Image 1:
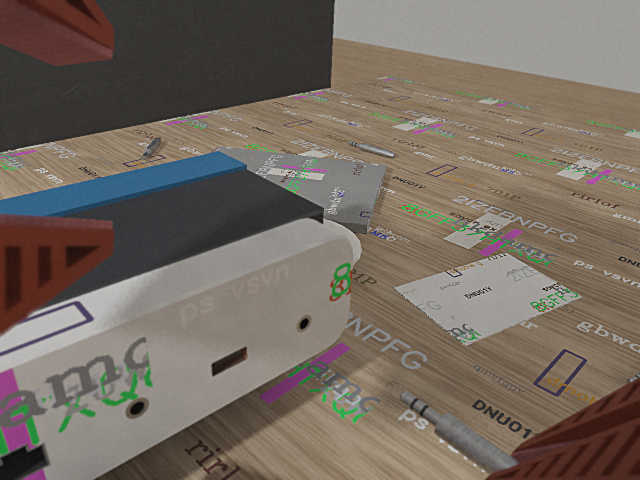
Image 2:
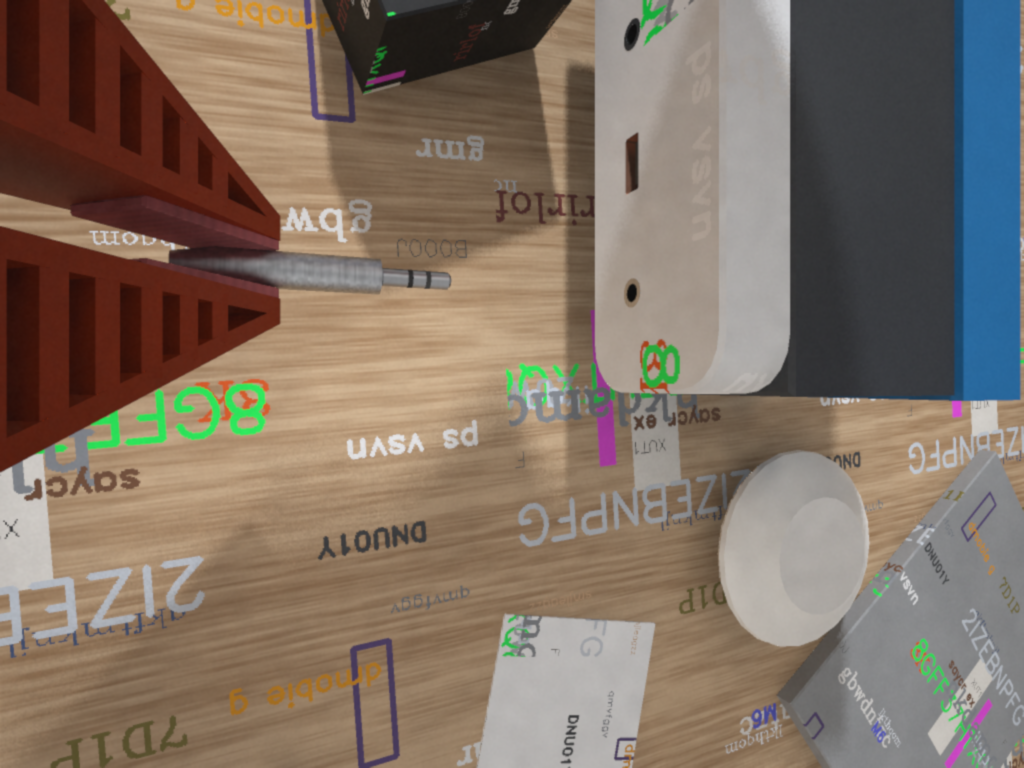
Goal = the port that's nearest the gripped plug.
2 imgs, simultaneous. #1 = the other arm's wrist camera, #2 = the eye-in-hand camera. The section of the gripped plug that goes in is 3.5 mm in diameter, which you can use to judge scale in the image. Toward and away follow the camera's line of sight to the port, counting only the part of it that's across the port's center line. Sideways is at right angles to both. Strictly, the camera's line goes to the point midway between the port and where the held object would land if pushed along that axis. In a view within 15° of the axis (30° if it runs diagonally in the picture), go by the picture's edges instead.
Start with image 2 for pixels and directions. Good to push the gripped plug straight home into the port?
Yes. It's lined up and straight, so guide it straight in.
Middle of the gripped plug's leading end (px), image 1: (402, 395)
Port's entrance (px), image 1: (304, 323)
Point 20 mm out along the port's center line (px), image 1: (345, 353)
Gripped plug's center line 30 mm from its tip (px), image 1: (494, 461)
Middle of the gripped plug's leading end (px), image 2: (449, 281)
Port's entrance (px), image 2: (632, 293)
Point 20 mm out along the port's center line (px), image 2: (553, 287)
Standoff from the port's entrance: 43.0 mm
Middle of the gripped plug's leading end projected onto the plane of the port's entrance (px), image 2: (631, 293)
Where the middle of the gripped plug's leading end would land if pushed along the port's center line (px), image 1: (304, 324)

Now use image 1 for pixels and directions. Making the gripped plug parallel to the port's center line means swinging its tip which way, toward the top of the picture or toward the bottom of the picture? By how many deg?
0°

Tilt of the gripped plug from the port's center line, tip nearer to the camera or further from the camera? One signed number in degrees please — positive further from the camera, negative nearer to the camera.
0
